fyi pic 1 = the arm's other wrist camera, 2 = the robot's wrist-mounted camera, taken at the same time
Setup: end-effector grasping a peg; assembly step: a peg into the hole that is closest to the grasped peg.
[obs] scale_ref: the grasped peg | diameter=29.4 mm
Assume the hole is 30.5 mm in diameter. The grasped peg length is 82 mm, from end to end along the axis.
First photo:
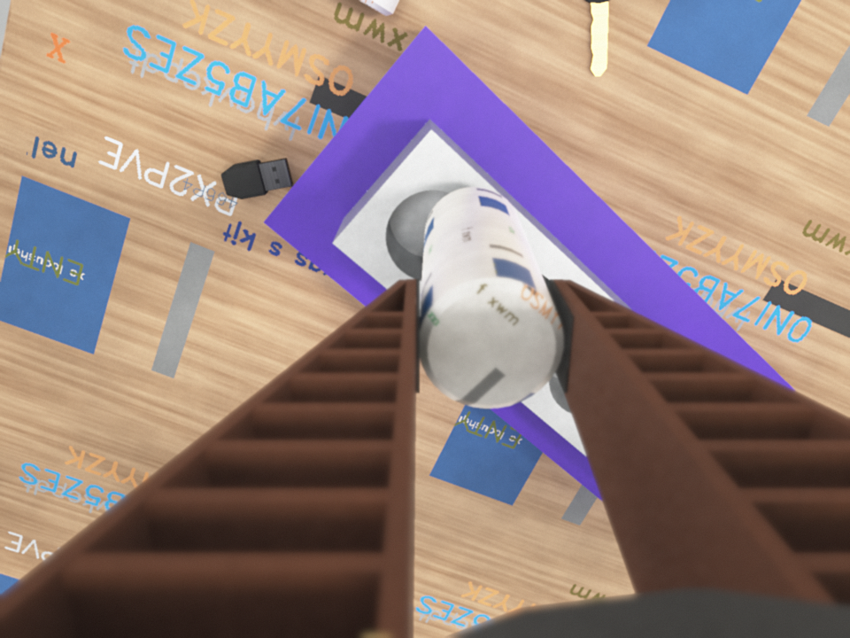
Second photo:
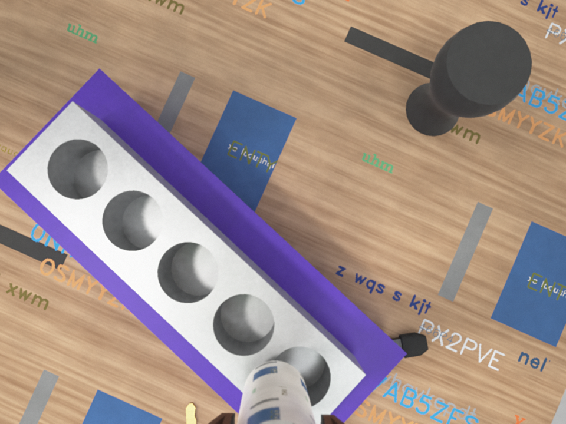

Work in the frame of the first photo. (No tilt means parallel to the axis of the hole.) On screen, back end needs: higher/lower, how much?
Higher, 2°

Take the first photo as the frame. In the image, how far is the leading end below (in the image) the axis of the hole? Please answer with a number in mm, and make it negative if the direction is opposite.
-3.8

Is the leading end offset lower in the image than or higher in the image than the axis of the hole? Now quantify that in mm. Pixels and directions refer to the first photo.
3.8 mm higher

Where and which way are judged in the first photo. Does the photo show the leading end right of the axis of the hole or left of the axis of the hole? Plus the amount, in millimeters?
12.1 mm right

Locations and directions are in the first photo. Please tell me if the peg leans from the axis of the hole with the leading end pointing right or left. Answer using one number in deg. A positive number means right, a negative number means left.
+1
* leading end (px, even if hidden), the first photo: (472, 232)
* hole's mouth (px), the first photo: (432, 237)
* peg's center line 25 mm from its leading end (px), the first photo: (476, 259)
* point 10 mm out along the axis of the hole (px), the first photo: (433, 245)
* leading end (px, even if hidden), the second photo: (275, 391)
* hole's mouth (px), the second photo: (299, 377)
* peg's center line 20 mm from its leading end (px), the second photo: (275, 405)
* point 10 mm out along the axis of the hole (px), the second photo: (300, 384)
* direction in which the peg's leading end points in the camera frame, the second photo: [-0.02, 0.08, 1.00]
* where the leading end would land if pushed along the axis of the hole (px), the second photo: (275, 385)
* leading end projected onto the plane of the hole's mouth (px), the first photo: (470, 225)

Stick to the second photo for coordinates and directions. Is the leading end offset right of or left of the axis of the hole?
left

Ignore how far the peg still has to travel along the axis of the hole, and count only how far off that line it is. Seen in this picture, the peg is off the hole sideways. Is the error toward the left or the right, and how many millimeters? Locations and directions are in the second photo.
Toward the left, 12.3 mm
